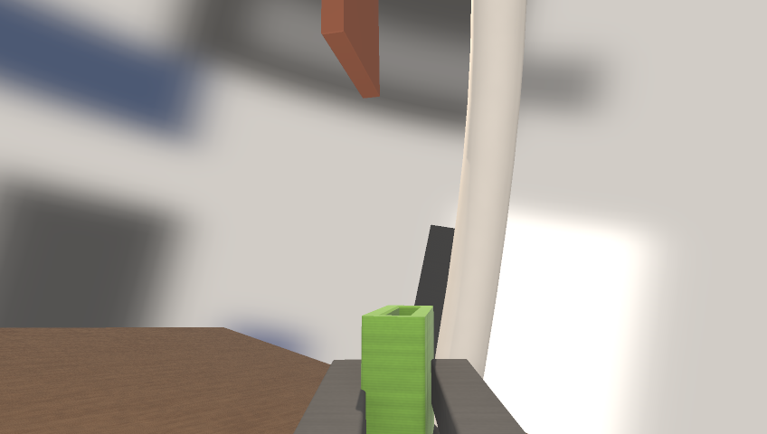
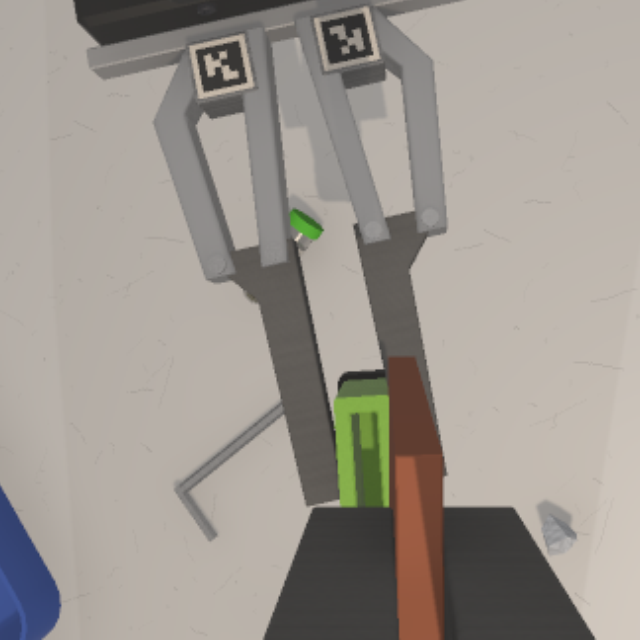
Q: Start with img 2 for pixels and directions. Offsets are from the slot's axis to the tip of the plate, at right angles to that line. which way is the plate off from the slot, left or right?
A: right

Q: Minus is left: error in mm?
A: 8.3 mm

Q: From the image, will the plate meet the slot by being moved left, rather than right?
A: Yes

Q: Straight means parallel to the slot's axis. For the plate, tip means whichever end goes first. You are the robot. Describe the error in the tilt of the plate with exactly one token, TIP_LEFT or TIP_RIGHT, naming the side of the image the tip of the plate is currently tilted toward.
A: TIP_LEFT

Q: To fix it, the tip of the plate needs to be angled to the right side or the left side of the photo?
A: It needs to be angled to the right side.

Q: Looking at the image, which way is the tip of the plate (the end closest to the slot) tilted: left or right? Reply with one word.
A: left

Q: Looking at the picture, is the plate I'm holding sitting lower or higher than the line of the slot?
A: higher

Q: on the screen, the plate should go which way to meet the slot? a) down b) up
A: a

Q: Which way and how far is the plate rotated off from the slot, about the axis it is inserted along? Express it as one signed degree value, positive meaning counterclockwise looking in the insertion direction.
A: -4°

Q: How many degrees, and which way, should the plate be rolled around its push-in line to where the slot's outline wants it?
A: 4° counterclockwise.
